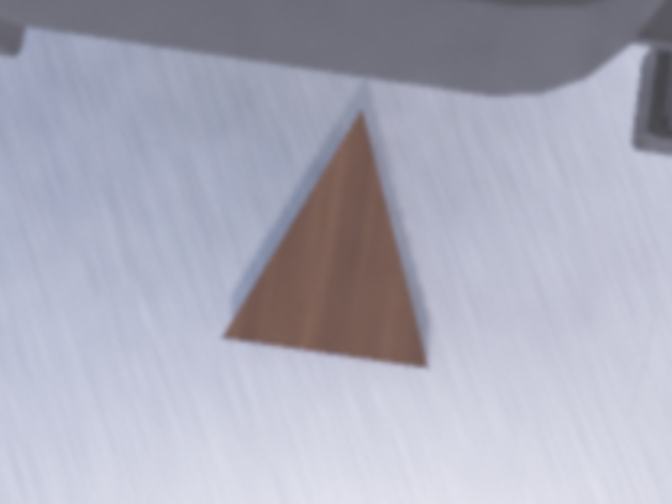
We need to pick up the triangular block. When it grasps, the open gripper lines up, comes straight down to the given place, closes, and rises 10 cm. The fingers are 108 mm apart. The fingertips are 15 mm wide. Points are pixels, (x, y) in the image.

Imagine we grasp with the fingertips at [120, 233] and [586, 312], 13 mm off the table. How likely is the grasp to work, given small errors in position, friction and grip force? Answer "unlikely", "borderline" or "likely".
likely
